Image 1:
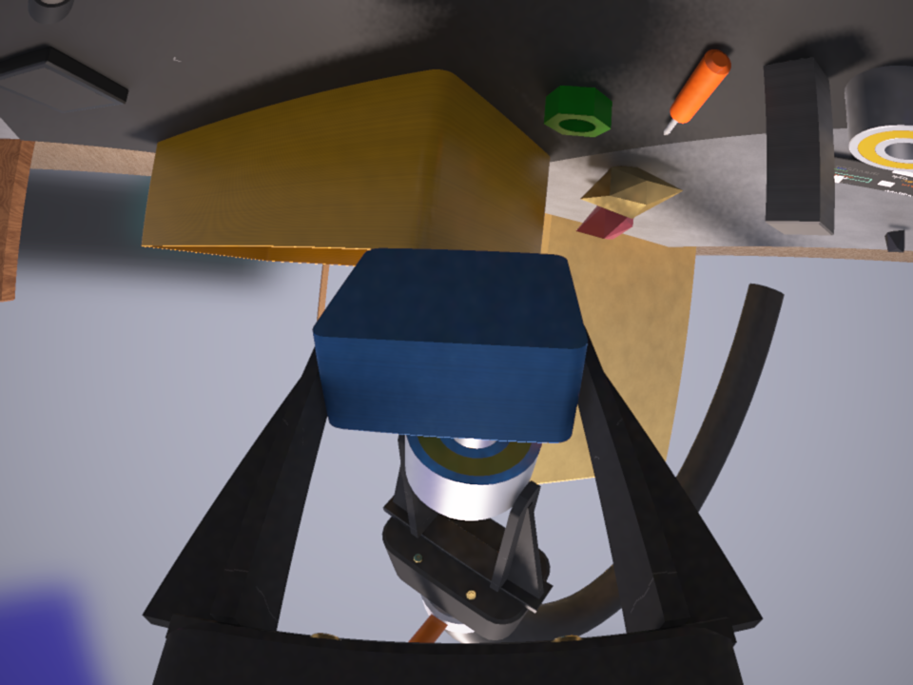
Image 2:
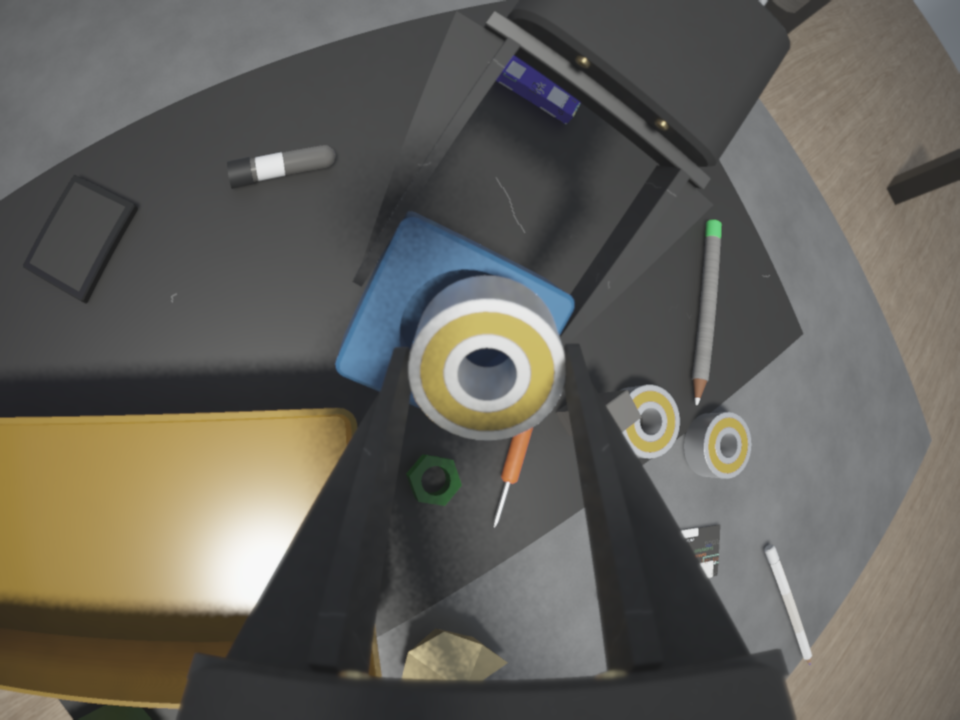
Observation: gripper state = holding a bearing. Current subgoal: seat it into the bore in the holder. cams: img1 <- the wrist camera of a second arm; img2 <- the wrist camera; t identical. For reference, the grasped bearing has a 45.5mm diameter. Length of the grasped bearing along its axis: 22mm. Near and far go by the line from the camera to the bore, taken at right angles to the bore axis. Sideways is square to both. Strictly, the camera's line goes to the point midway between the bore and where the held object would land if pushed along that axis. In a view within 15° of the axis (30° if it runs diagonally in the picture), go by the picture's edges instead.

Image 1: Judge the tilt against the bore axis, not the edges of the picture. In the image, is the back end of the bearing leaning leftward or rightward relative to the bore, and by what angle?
Leftward, 5°
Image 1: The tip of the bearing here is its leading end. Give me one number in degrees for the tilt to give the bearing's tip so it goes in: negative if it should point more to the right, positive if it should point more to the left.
+5°
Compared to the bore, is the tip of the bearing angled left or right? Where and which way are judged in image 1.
Right.
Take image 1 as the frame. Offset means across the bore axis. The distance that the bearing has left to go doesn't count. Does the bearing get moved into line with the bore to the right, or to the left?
left
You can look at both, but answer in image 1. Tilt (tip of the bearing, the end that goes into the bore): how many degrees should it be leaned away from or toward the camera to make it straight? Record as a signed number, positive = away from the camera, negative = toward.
10°
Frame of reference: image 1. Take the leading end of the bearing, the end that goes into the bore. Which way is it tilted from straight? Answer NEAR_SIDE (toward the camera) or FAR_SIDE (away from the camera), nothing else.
NEAR_SIDE
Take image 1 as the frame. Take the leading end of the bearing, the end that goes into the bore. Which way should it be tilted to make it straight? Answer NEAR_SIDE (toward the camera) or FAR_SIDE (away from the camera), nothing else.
FAR_SIDE
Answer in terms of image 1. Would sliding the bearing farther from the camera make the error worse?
No
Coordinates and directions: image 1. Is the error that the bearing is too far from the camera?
No
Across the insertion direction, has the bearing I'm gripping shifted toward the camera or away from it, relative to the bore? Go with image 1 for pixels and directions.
It has shifted toward the camera.
